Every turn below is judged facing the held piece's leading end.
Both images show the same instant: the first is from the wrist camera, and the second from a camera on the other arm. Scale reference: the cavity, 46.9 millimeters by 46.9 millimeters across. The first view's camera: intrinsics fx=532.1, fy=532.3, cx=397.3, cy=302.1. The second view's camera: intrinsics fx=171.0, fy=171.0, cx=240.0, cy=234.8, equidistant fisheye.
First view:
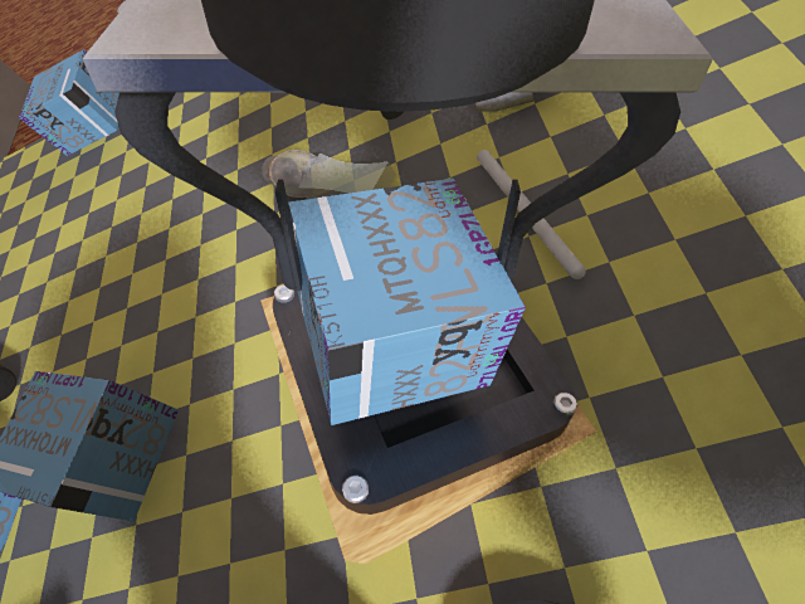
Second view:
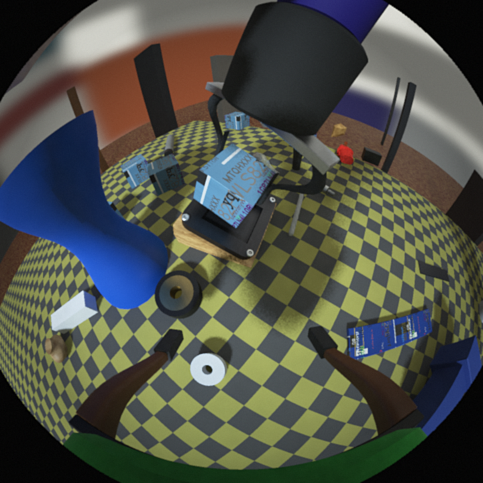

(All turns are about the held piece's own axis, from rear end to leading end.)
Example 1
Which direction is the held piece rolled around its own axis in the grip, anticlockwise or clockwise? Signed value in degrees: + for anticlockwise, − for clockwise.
-17.4
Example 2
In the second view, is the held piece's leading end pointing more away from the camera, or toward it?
away
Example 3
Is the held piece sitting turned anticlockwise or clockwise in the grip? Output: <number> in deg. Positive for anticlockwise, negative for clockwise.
-17.4
